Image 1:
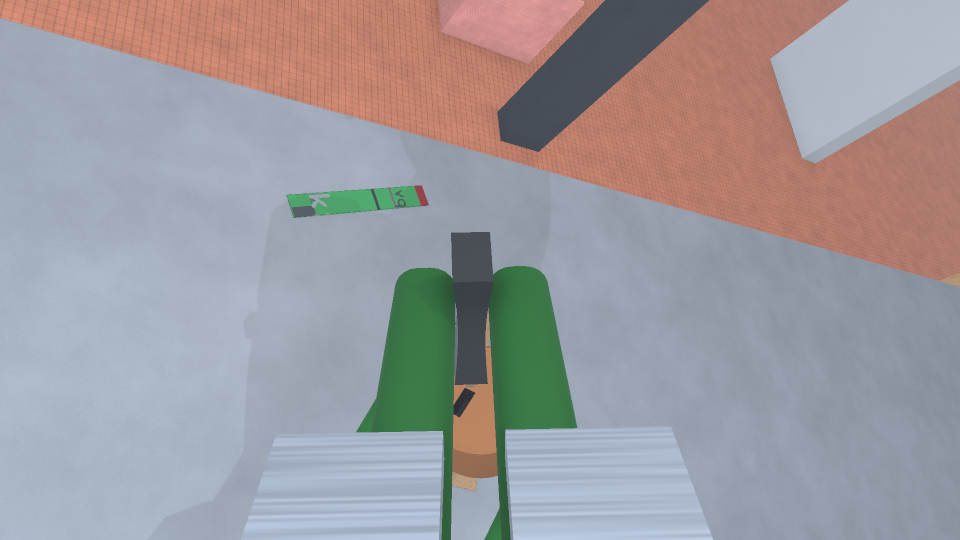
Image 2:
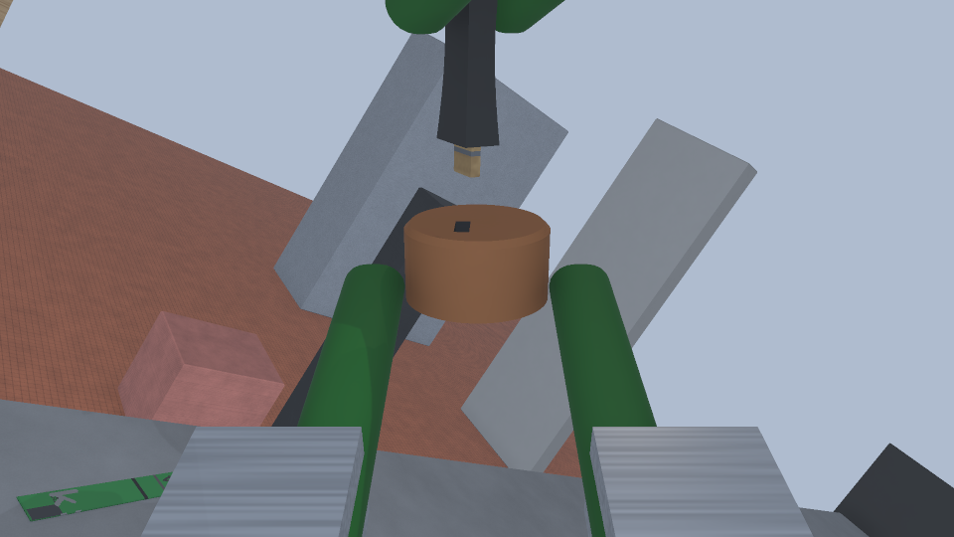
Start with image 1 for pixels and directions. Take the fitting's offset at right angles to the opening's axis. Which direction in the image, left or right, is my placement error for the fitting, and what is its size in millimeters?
Right, 2.0 mm

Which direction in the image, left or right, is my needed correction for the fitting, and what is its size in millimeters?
Left, 2.0 mm

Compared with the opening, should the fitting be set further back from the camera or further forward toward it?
Further forward

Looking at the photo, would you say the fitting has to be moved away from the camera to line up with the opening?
No

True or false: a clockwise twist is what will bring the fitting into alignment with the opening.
True

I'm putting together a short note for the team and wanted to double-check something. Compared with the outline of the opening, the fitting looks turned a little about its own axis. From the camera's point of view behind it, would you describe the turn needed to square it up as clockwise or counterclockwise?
Clockwise

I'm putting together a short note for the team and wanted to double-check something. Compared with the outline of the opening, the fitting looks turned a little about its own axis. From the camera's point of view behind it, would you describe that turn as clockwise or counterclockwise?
Counterclockwise
